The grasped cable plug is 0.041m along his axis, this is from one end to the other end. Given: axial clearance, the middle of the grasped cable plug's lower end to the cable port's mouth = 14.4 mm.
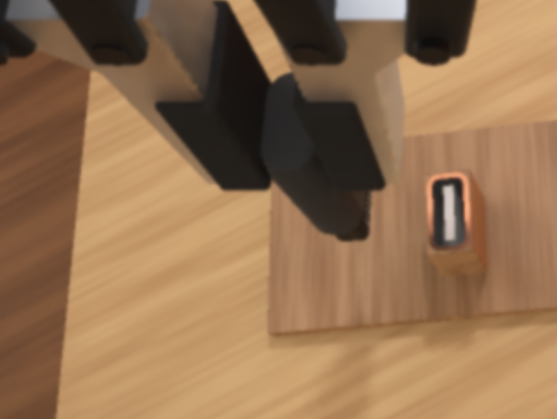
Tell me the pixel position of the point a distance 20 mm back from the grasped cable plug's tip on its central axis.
(326, 168)

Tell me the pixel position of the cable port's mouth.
(448, 211)

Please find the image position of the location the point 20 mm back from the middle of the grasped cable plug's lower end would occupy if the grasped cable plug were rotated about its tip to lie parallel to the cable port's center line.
(323, 170)

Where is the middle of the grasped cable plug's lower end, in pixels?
(355, 205)

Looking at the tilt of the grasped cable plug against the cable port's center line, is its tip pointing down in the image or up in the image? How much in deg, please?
1° down

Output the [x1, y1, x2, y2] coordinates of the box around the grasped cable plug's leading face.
[335, 170, 373, 242]

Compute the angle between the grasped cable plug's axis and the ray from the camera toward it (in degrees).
26

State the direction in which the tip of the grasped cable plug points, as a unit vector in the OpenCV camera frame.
[0.09, 0.36, 0.93]

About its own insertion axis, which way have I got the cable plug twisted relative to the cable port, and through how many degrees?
Clockwise, through 4 degrees.

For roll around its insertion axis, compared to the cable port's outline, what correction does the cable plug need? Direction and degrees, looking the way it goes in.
Counterclockwise 4°

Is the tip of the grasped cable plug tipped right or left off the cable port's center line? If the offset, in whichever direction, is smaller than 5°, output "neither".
neither

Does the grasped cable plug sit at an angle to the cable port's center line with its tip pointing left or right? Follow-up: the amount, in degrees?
1° left

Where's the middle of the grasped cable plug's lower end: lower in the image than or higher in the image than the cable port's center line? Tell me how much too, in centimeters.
0.30 cm lower

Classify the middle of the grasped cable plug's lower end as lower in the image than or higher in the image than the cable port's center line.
Lower

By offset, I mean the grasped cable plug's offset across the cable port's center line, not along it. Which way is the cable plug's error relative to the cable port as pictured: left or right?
Left

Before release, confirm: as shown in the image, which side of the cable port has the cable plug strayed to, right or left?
Left
